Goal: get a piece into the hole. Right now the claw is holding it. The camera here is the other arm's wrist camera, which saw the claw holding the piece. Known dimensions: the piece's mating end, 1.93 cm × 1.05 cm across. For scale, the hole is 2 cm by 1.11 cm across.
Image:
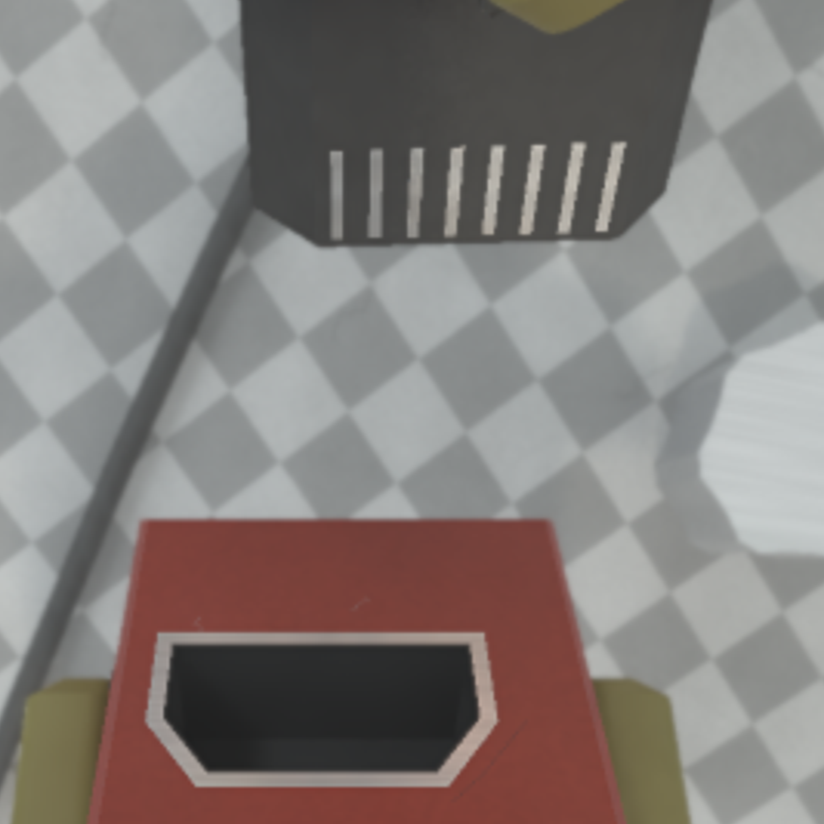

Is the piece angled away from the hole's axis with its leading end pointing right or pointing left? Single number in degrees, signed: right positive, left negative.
1
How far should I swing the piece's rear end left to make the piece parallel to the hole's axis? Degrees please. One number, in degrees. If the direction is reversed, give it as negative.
-1
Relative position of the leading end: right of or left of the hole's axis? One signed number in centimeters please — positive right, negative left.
0.55
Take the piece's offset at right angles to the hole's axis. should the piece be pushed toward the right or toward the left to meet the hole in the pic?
toward the left
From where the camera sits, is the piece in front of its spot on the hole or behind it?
behind
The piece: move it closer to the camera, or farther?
Closer
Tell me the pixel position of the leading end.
(455, 194)
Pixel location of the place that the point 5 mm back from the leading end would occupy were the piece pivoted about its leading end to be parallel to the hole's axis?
(468, 70)
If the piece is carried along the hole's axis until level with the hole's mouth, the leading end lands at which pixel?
(411, 613)
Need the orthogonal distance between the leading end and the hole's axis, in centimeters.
1.05 cm
